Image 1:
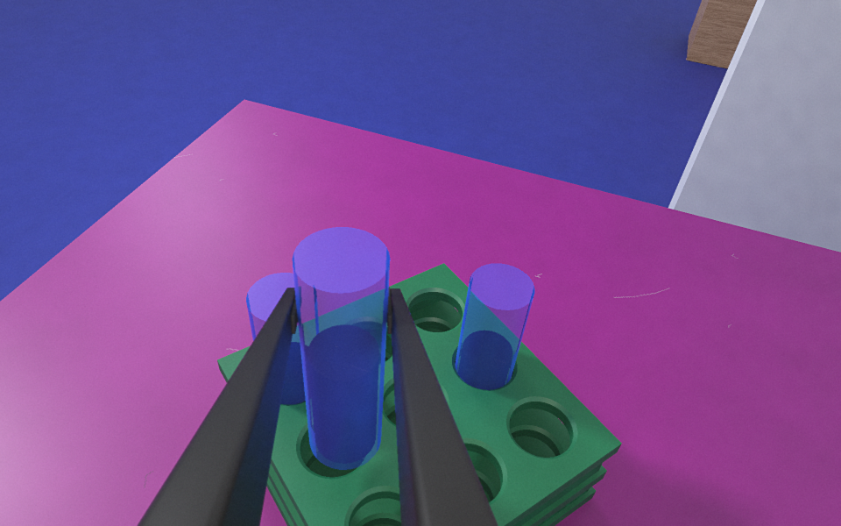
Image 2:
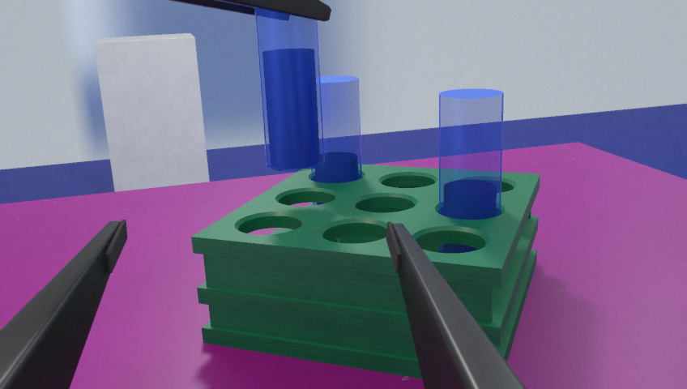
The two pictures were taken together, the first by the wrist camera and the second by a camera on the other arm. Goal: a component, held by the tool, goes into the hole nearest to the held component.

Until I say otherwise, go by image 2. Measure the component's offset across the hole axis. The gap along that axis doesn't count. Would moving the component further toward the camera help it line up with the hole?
No
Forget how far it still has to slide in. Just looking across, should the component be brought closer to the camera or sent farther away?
farther away
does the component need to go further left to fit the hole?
no
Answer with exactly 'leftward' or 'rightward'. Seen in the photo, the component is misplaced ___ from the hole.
leftward
